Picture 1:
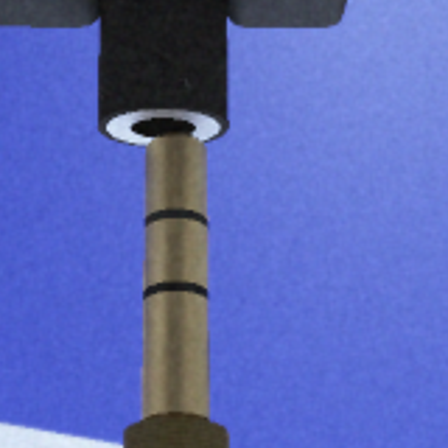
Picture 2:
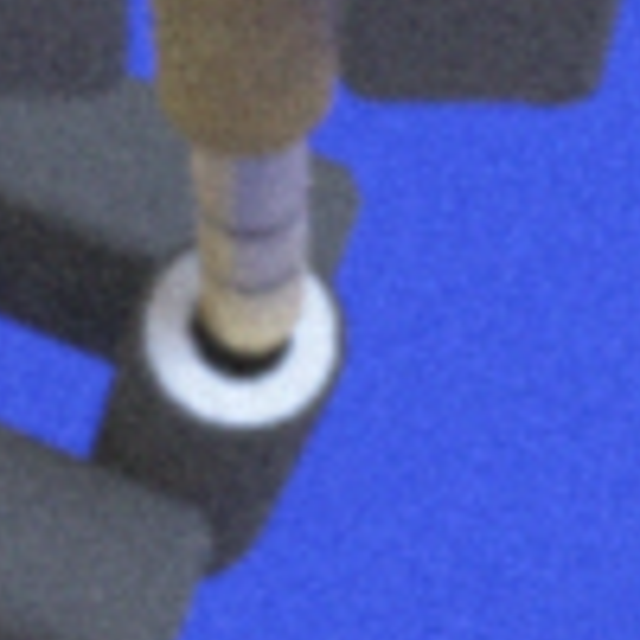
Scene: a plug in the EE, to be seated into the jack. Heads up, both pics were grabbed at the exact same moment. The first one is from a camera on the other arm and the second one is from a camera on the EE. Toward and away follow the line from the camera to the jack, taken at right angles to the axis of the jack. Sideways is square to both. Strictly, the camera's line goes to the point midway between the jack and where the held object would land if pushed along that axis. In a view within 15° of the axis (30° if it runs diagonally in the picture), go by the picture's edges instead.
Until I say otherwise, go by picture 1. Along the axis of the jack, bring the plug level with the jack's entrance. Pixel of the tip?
(175, 128)
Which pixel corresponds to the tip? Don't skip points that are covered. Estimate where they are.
(176, 141)
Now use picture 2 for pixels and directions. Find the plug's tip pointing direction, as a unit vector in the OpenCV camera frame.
[0.01, 0.47, 0.88]
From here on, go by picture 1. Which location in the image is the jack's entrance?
(163, 127)
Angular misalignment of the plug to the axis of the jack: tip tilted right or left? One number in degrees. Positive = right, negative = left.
0
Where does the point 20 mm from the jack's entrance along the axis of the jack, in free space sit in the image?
(162, 323)
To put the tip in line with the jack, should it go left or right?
Left
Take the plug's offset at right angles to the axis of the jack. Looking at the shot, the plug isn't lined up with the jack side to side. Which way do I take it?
Left
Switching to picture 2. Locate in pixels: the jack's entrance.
(240, 332)
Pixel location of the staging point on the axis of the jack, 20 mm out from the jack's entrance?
(289, 211)
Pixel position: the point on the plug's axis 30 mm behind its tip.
(246, 78)
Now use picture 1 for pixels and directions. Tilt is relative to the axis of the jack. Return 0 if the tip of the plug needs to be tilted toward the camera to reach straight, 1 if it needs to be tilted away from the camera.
0
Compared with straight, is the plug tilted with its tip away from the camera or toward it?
It's tilted with its tip away from the camera.
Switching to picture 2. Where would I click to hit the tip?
(254, 307)
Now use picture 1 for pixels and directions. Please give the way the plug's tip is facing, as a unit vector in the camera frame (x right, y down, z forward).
[0.00, -0.84, 0.54]
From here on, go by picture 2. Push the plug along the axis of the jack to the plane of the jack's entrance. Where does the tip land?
(251, 315)
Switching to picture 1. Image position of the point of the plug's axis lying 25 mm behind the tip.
(175, 379)
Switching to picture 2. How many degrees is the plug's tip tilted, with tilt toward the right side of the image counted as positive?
10°
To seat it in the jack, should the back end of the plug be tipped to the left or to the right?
right
